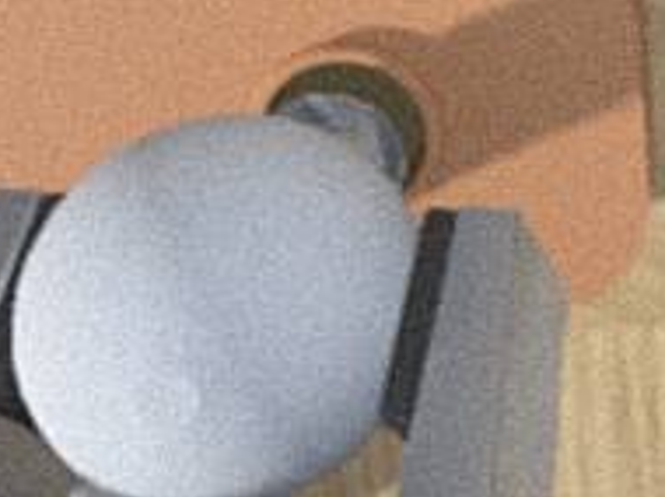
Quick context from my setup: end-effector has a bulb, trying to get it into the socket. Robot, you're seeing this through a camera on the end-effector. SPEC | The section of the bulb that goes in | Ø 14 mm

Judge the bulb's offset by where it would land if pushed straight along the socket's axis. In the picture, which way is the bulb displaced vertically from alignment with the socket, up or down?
Down
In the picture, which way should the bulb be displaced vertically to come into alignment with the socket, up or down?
Up
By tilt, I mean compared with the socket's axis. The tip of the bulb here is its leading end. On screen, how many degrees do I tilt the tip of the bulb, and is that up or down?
3°, up
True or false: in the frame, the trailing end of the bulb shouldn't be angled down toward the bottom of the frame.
False
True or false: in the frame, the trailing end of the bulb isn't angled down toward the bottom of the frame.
True
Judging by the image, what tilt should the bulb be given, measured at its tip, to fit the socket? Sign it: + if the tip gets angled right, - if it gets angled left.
2°
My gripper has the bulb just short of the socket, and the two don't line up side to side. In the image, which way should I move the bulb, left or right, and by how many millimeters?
Right, 1 mm
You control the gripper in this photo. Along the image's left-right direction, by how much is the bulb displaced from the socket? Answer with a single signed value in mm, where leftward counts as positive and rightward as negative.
+1 mm
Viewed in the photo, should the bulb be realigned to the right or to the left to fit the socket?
Right
